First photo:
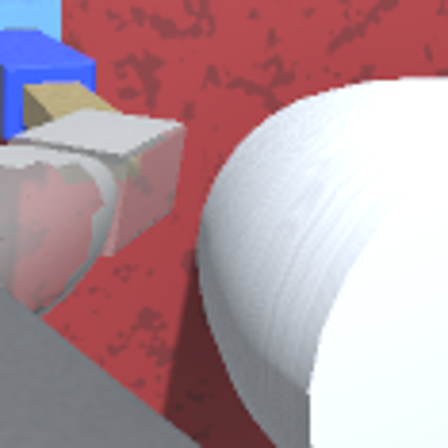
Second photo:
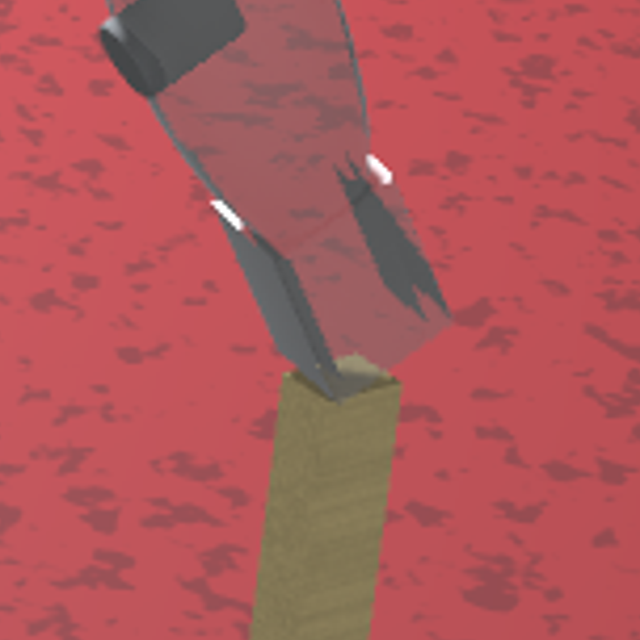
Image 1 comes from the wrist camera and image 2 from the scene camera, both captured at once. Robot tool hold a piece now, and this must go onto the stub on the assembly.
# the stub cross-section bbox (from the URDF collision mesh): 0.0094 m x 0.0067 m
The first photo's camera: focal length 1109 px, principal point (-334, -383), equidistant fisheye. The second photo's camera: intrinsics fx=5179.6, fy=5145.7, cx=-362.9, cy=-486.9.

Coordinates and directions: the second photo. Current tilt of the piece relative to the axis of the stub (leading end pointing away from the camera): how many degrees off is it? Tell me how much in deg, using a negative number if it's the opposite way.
23
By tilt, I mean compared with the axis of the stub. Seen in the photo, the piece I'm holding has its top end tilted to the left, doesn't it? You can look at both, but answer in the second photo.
Yes
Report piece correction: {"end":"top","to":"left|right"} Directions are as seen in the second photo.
{"end":"top","to":"right"}
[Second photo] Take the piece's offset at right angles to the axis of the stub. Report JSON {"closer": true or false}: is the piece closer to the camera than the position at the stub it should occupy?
{"closer": false}
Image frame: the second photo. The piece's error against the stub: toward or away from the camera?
Away
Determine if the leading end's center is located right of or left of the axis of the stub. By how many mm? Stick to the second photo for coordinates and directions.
right, 2 mm
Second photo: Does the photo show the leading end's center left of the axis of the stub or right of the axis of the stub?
right
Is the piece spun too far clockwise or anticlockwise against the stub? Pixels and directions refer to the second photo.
clockwise
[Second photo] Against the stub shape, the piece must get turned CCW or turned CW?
CCW
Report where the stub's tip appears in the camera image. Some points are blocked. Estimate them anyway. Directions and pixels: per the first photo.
(103, 155)
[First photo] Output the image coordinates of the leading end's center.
(126, 159)
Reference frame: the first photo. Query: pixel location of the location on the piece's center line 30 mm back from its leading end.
(22, 216)
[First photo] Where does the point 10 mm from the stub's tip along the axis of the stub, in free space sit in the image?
(117, 169)
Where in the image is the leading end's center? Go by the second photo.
(365, 336)
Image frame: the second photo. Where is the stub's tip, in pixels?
(342, 377)
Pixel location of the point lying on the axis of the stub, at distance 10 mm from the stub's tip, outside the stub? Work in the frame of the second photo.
(354, 283)
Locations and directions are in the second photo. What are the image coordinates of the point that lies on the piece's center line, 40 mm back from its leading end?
(240, 45)
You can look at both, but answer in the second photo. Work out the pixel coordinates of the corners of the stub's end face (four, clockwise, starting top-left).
(282, 372), (356, 353), (402, 382), (328, 401)
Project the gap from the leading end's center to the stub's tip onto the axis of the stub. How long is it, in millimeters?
4 mm
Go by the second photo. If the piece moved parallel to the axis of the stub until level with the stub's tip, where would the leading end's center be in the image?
(360, 373)
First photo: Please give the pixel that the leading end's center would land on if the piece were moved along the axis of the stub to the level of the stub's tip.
(120, 154)
